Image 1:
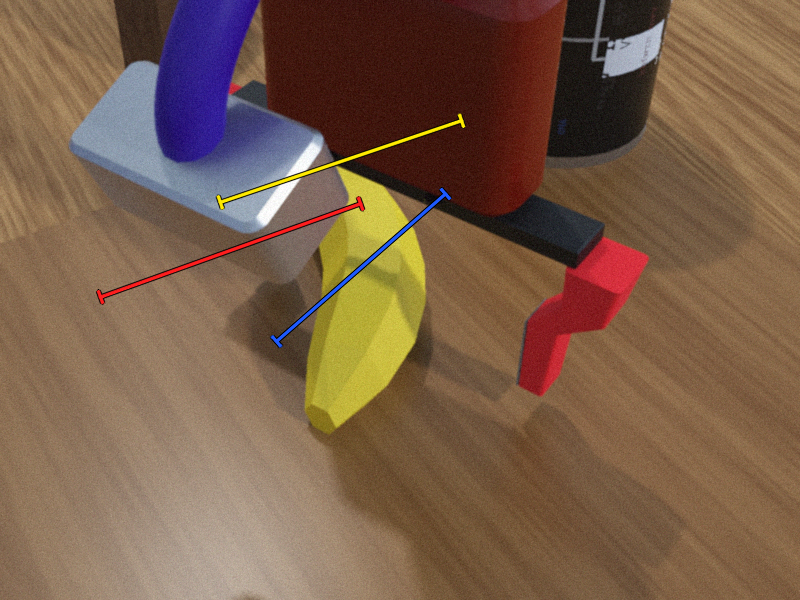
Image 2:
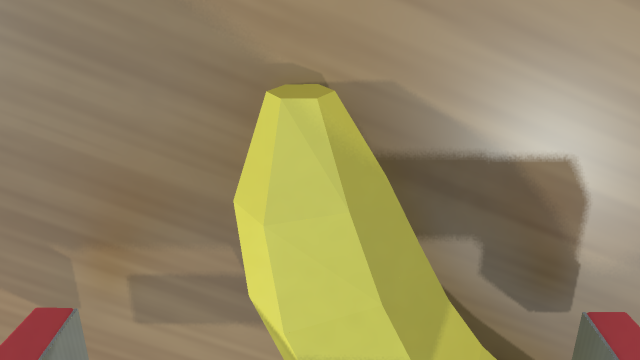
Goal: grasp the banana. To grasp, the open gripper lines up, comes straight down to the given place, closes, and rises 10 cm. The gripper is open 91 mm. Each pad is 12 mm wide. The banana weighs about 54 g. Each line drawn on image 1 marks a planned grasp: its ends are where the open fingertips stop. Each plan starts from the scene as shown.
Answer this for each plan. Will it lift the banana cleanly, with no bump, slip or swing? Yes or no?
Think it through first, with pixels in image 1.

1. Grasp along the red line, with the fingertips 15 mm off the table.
Open fingertips: (100, 297) and (360, 203)
Way in: a finger hits the banana at (369, 185).
Answer: No

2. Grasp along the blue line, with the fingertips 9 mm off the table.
Open fingertips: (276, 341) and (445, 193)
Way in: clear.
The fingers overlap it by 19 mm from their tips.
Width at the pads: 39 mm
Once gripped, the pads press on it about 5° from head-on.
Weight: about 54 g
Center of mass: (360, 269), 7 mm horizontally from the middle of where it's gripped
The pads can hold that.
Answer: Yes
